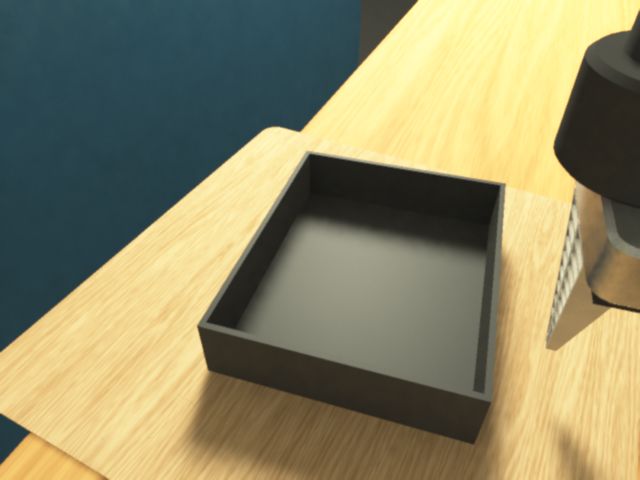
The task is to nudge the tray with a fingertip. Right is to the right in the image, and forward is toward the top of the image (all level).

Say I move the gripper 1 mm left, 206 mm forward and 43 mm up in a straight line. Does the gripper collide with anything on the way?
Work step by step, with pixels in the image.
Path of the gripper's tip: [550, 345] to [483, 120]
Height above the table: 31 mm to 74 mm
Nothing is in the way.
Answer: No
